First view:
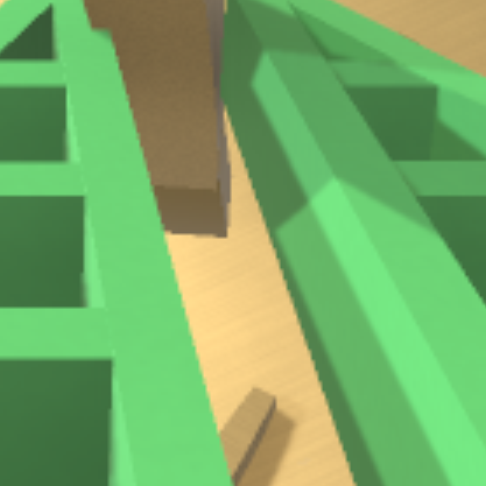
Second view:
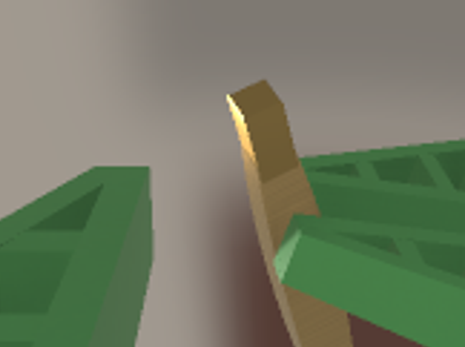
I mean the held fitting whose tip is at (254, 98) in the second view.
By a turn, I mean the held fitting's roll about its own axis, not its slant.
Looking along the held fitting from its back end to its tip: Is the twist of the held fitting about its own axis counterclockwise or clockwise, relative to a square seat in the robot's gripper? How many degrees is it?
10° clockwise
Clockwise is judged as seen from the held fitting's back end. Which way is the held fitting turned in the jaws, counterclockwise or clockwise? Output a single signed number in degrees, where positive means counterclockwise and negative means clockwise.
-10
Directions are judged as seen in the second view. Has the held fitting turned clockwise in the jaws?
no
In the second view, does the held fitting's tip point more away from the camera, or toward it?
toward
